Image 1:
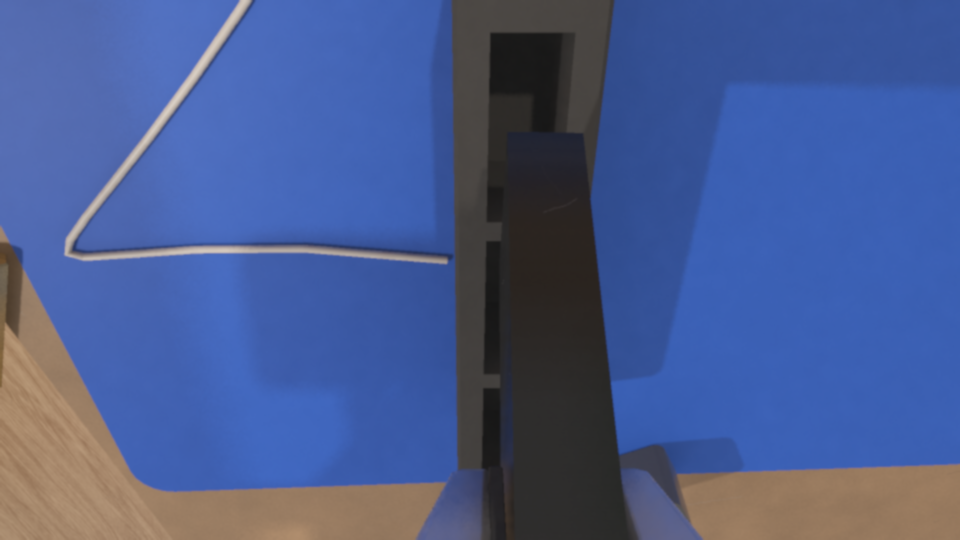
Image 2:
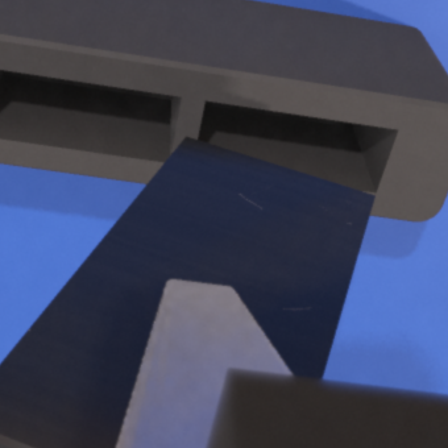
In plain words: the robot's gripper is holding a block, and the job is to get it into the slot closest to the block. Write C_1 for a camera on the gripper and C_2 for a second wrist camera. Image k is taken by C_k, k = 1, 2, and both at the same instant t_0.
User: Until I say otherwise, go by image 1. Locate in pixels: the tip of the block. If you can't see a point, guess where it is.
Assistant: [536, 205]
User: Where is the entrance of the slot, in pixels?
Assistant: [527, 135]
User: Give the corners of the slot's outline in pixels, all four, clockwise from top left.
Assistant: [490, 32], [575, 32], [558, 222], [486, 222]
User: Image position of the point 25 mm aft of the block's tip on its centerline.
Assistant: [542, 334]
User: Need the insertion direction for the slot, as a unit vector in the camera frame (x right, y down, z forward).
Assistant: [-0.01, -0.58, 0.81]
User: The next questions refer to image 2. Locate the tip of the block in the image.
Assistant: [272, 191]
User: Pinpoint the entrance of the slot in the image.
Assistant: [293, 148]
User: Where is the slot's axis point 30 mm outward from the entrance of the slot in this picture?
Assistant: [314, 240]
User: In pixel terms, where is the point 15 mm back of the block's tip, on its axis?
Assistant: [250, 233]
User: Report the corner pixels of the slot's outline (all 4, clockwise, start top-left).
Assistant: [205, 100], [398, 129], [376, 193], [192, 166]
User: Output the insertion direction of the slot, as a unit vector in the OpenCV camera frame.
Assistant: [0.00, -0.57, 0.82]
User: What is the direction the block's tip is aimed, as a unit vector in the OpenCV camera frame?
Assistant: [0.32, -0.48, 0.82]
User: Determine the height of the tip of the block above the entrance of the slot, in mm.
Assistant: 15.6
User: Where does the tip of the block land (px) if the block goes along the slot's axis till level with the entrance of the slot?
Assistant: [264, 147]
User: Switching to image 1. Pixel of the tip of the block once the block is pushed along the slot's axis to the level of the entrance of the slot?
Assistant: [529, 163]
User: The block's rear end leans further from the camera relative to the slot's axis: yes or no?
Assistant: Yes
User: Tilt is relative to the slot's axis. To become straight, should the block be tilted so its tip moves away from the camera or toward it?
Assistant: It should be tilted so its tip moves away from the camera.
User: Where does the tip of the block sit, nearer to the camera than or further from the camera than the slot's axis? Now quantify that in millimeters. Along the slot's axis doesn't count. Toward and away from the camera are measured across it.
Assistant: 5.5 mm further
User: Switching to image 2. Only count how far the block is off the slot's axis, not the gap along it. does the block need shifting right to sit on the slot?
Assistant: yes
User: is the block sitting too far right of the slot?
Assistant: no
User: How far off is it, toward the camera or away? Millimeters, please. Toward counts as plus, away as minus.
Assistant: +1.5 mm
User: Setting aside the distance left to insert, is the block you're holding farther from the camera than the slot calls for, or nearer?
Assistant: Nearer
